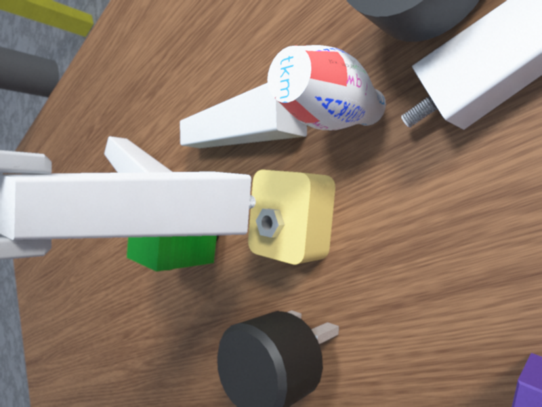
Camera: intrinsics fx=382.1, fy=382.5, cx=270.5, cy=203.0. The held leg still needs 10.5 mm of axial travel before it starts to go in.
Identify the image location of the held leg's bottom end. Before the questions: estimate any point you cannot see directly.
(251, 201)
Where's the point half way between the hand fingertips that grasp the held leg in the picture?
(48, 205)
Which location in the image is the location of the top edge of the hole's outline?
(266, 215)
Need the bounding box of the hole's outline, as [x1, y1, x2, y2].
[261, 215, 272, 230]
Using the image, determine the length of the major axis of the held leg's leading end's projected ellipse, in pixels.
13
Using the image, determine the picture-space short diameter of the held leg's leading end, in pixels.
9
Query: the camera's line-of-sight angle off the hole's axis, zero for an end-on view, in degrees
42
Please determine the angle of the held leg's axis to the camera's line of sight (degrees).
43
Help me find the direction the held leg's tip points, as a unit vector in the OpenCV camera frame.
[0.64, -0.01, 0.77]
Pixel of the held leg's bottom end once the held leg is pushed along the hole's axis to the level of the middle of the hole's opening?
(266, 201)
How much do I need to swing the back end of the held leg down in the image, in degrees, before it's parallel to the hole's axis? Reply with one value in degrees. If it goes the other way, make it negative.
-1
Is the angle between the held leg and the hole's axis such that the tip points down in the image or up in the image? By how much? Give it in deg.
1° up
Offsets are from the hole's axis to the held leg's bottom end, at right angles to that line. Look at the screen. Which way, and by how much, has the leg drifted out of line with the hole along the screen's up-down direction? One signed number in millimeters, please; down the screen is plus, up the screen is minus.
-9.7 mm
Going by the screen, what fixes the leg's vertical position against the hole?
Bring it lower
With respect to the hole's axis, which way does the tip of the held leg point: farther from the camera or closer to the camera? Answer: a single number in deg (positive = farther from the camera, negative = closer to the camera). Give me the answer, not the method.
1
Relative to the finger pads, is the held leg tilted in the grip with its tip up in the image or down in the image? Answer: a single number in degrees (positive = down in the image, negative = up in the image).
-1
